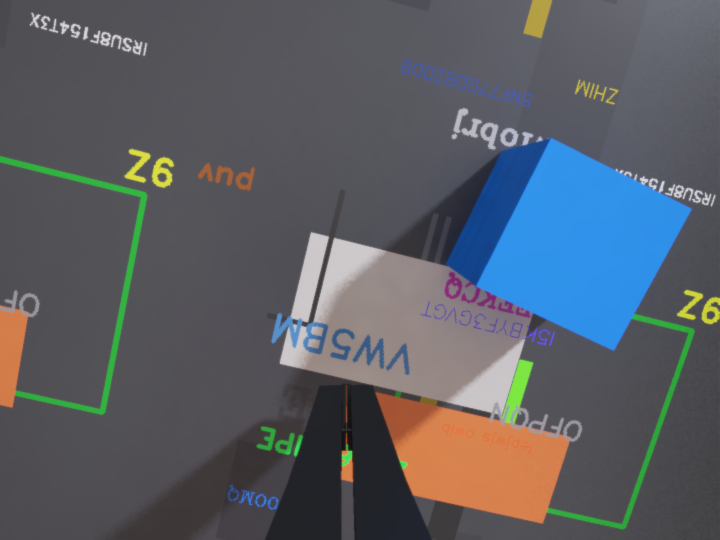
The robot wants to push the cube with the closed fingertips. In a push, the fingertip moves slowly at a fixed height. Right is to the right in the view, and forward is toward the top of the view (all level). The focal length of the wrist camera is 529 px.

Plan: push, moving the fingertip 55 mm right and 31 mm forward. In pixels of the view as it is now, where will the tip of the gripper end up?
[544, 281]

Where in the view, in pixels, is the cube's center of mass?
[552, 240]

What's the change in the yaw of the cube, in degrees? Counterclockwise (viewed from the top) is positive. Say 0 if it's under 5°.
26
